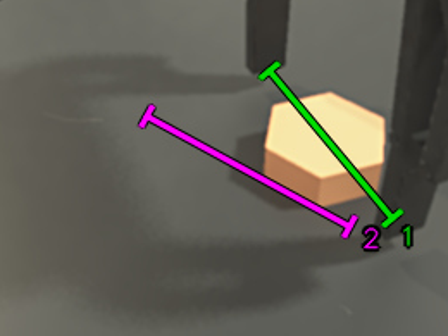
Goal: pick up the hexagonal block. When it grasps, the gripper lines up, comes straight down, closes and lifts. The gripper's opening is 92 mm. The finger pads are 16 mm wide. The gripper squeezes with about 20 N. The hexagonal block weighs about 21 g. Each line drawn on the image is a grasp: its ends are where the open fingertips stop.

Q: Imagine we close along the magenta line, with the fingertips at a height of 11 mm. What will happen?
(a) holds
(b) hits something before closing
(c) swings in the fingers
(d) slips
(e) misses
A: e
